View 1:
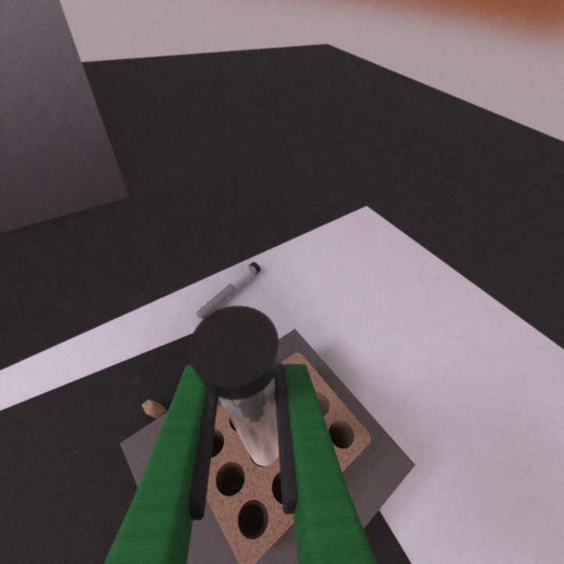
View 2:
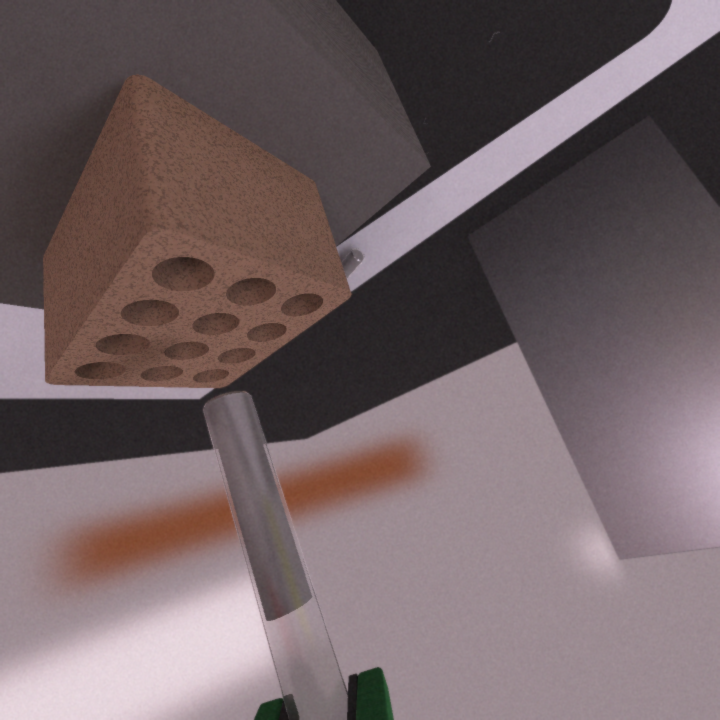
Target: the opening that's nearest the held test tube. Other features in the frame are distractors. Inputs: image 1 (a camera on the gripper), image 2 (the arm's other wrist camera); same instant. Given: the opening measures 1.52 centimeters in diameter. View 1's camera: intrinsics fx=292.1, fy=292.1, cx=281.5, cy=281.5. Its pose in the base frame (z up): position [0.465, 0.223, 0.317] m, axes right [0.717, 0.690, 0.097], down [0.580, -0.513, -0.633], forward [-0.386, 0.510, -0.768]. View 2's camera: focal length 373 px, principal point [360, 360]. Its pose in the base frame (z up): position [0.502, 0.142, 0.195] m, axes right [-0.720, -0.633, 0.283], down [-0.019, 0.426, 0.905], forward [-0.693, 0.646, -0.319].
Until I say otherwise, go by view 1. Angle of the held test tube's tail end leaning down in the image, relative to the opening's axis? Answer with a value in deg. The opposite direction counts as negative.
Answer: 0
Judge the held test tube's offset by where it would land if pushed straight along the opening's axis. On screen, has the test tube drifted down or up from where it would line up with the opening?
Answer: Down
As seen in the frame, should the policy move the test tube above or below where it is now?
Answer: Above
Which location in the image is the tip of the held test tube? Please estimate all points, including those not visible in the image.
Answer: [264, 448]
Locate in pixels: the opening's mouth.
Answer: [262, 450]
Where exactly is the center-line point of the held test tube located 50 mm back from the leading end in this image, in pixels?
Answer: [256, 421]
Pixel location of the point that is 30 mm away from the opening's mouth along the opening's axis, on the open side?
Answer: [265, 439]
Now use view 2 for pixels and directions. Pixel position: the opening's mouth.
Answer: [216, 324]
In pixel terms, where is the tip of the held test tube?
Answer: [226, 400]
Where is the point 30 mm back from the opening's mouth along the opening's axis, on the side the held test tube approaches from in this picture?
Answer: [231, 407]
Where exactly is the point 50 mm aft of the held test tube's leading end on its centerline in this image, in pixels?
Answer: [278, 570]
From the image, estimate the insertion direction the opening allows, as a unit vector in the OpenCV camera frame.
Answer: [-0.28, -0.90, 0.32]
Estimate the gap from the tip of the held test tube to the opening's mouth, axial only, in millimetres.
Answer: 28.6 mm
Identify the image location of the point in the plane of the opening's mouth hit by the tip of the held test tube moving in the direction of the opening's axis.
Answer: [212, 319]
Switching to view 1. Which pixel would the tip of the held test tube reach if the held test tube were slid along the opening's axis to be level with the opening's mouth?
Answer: [262, 458]
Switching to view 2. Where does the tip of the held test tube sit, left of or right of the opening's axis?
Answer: Left
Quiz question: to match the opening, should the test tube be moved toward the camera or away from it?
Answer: Away from it
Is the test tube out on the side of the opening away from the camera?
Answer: No
